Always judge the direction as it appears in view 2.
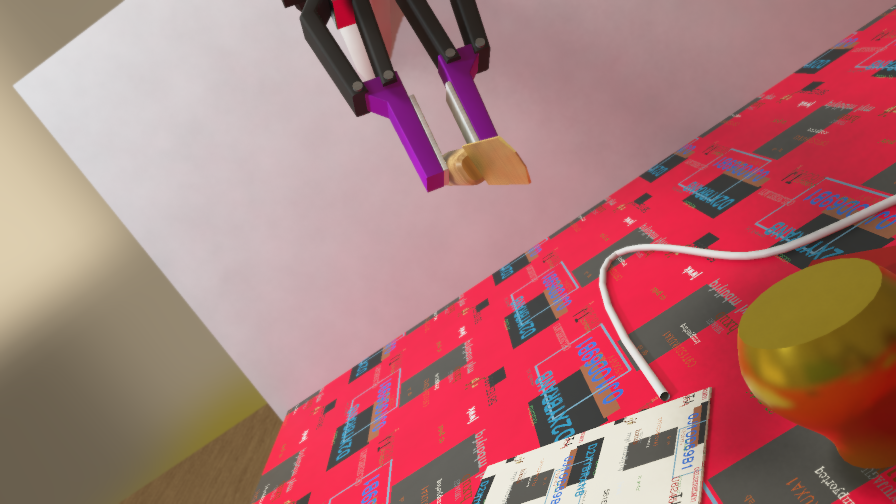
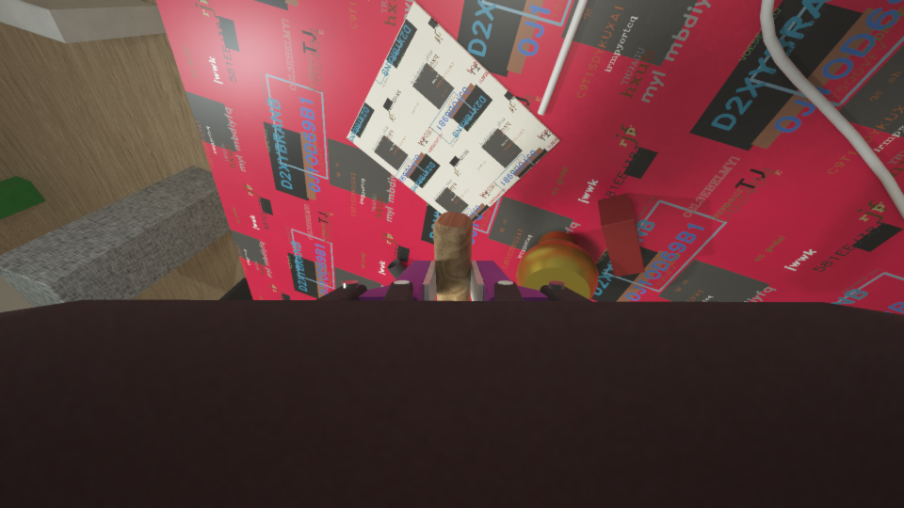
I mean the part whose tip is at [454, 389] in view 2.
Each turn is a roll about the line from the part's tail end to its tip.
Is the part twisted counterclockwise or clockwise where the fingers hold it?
Clockwise
